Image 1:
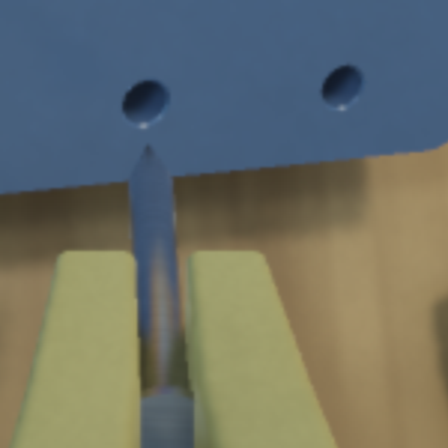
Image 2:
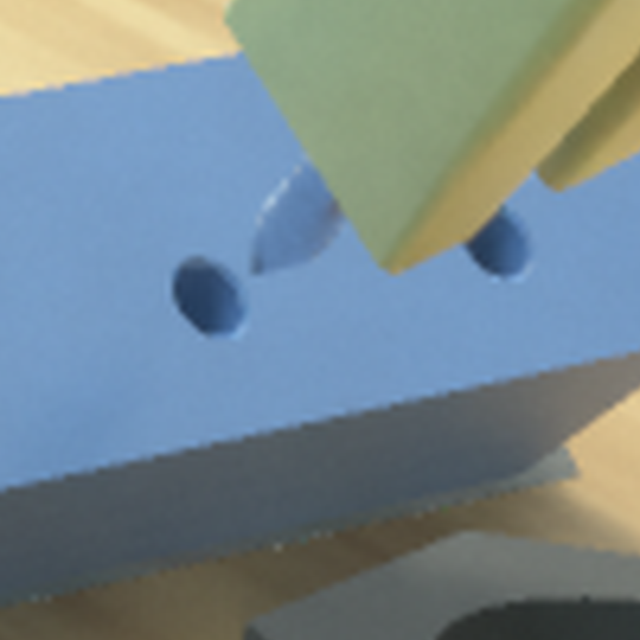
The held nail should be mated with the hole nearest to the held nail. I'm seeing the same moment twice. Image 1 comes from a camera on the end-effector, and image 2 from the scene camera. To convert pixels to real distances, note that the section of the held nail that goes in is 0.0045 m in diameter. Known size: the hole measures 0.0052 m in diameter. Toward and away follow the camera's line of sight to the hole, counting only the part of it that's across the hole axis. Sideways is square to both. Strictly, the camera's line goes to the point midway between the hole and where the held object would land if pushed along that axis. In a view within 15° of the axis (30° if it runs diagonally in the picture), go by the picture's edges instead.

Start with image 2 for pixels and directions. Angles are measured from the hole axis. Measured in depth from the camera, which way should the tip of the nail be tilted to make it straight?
Toward the camera
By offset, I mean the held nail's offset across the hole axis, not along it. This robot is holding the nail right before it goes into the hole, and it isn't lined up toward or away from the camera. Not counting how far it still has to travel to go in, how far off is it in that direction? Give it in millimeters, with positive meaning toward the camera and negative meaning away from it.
+2.7 mm
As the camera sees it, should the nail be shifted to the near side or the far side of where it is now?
the far side
